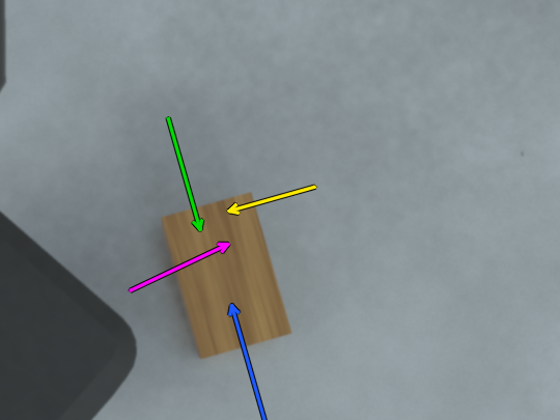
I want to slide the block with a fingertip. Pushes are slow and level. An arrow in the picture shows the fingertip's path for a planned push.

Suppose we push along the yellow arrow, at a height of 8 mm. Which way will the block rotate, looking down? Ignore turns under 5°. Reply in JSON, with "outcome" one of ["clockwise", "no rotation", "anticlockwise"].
{"outcome": "anticlockwise"}
